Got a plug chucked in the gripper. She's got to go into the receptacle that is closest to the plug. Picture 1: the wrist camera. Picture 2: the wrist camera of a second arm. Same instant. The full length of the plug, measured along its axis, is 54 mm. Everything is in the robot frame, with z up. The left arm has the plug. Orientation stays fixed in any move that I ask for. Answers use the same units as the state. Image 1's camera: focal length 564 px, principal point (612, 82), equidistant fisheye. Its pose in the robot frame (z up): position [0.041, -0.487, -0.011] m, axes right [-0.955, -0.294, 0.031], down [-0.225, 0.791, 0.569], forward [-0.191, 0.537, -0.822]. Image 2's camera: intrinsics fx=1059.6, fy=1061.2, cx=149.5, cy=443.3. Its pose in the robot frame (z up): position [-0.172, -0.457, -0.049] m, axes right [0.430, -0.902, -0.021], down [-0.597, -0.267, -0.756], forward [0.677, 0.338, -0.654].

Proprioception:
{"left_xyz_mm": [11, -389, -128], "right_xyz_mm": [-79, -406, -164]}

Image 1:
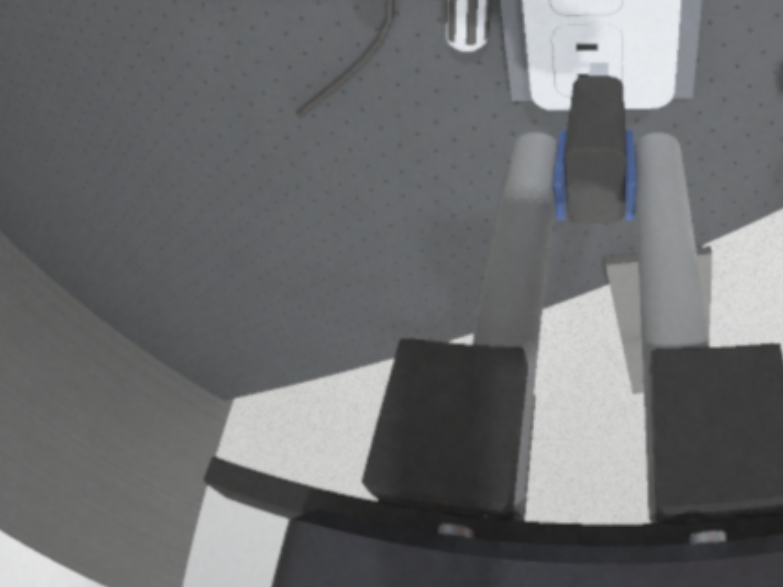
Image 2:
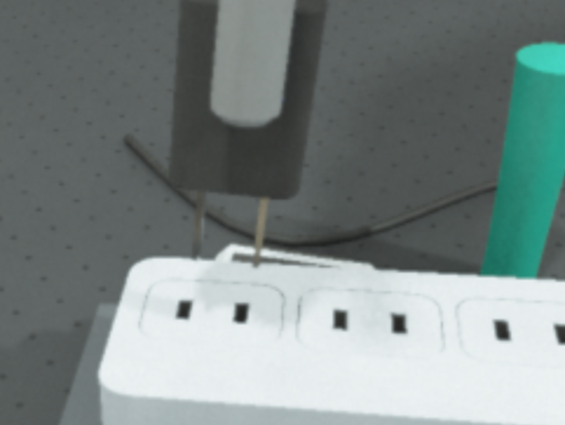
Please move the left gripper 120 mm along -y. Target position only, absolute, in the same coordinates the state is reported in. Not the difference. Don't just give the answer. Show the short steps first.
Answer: Now at [11, -389, -128]
Move by [0, -120, 0]
x: 11 + 0 = 11
y: -389 - 120 = -509
z: -128 + 0 = -128
Final answer: [11, -509, -128]

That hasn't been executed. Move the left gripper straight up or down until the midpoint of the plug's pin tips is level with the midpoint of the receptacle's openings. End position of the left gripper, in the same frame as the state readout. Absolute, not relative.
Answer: [11, -389, -144]
